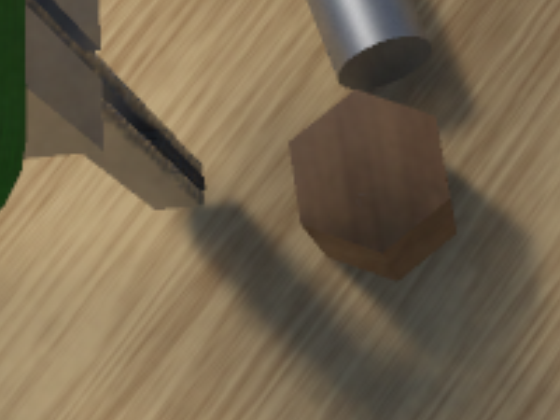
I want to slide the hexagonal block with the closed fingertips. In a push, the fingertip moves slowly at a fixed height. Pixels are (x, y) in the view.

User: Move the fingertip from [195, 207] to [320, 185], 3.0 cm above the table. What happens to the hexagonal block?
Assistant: It slides along with almost no turn.
